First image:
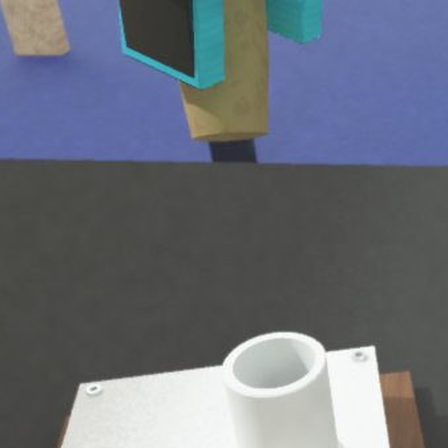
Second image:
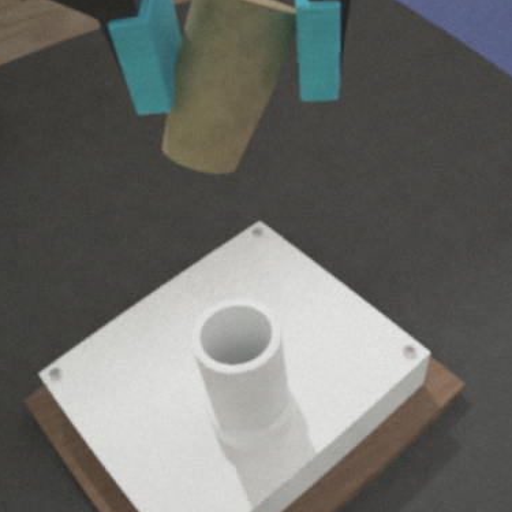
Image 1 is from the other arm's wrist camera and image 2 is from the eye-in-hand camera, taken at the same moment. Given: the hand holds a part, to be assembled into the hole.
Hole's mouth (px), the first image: (274, 362)
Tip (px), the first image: (230, 136)
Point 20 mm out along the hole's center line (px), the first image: (262, 296)
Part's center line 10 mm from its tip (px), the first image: (225, 89)
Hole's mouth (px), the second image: (235, 334)
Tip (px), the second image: (199, 156)
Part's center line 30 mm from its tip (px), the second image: (243, 17)
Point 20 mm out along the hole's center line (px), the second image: (225, 288)
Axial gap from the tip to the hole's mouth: 61.0 mm
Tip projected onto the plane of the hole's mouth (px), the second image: (235, 330)
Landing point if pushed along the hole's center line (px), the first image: (270, 361)

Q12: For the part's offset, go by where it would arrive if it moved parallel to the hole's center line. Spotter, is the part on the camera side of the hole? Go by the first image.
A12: No

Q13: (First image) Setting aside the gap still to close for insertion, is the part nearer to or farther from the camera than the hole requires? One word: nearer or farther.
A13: farther

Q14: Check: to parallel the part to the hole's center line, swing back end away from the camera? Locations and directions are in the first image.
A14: No

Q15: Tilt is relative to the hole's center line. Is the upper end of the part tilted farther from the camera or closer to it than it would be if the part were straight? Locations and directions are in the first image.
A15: farther

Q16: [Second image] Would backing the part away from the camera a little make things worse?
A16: Yes
